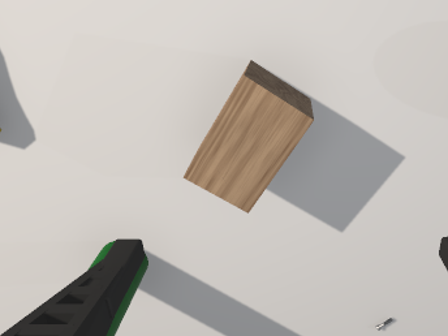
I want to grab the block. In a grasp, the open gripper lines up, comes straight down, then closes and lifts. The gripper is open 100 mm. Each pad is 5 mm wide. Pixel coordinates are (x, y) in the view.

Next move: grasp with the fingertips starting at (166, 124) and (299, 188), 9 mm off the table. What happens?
It's held firmly, and lifts cleanly.
